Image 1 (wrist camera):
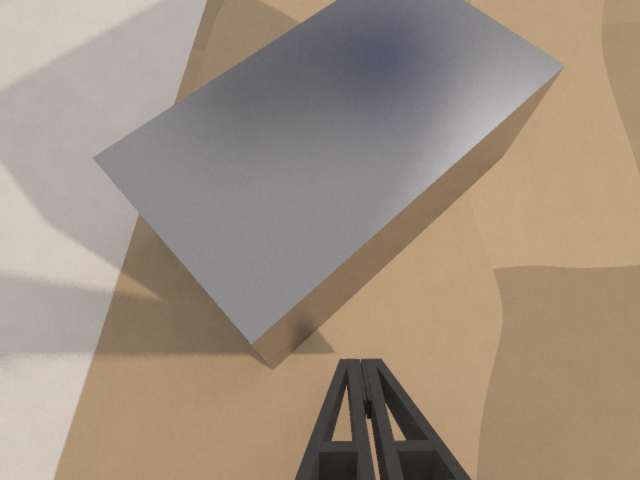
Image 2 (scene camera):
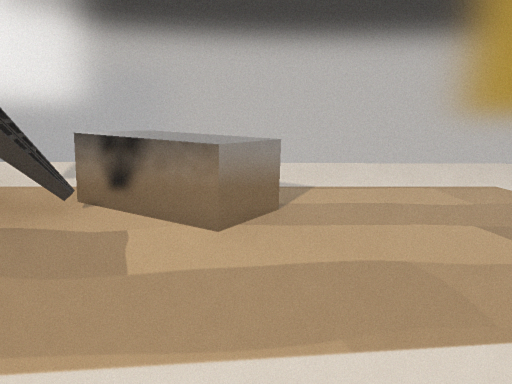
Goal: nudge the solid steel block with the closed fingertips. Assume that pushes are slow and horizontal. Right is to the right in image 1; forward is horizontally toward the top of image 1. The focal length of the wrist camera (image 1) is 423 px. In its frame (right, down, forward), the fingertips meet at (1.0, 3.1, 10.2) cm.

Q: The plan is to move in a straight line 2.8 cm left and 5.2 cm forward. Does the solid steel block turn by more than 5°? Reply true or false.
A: true
